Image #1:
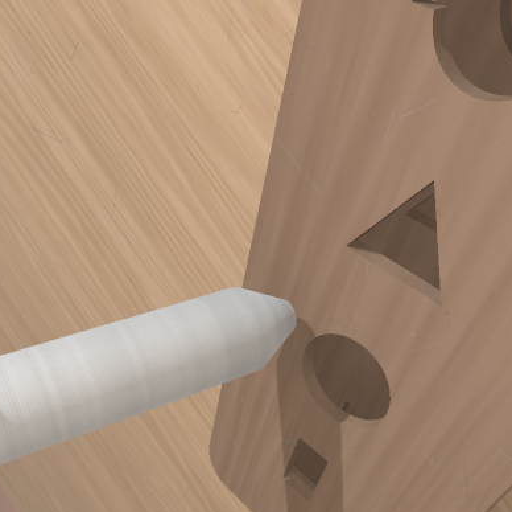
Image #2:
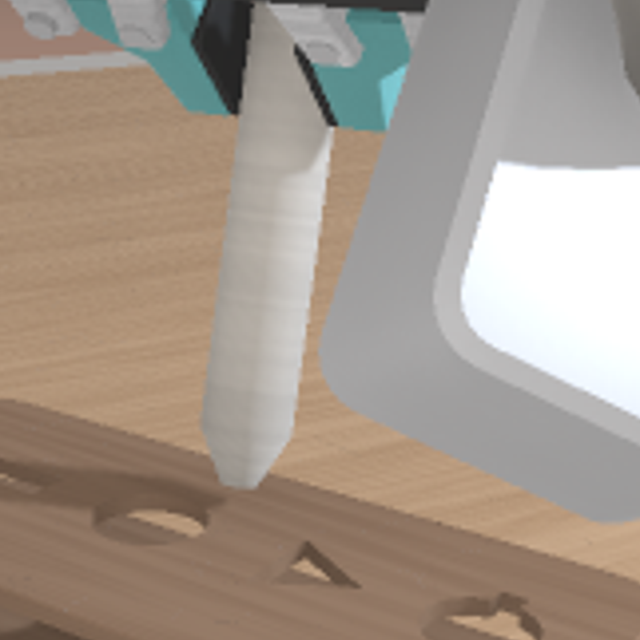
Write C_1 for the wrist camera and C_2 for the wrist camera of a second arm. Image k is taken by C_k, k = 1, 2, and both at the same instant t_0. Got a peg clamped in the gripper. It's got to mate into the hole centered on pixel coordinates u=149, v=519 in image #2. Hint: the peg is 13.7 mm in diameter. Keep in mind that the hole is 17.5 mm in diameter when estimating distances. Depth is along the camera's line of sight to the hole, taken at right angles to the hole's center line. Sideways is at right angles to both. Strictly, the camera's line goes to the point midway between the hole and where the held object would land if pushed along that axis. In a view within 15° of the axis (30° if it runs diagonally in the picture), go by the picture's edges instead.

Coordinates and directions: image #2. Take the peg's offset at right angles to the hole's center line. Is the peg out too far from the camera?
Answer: Yes
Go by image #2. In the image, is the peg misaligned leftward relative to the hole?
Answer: No
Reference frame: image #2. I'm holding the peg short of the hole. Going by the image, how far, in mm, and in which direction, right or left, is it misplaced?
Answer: 13 mm, right
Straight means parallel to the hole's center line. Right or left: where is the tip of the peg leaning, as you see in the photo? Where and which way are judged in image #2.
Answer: left
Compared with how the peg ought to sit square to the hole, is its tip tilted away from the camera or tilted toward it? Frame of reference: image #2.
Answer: Toward it
